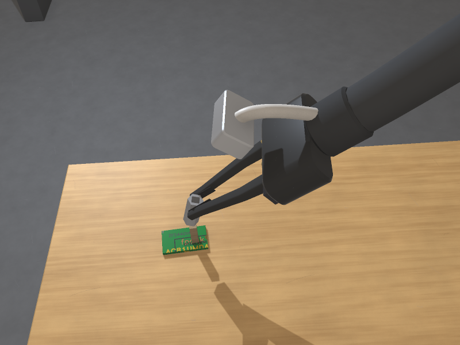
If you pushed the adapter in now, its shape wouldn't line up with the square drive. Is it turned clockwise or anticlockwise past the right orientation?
It's turned clockwise past it.

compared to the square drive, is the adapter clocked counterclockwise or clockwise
clockwise

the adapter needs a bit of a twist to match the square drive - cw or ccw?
ccw

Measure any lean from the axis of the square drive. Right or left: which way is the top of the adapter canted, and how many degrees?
Right, 14 degrees
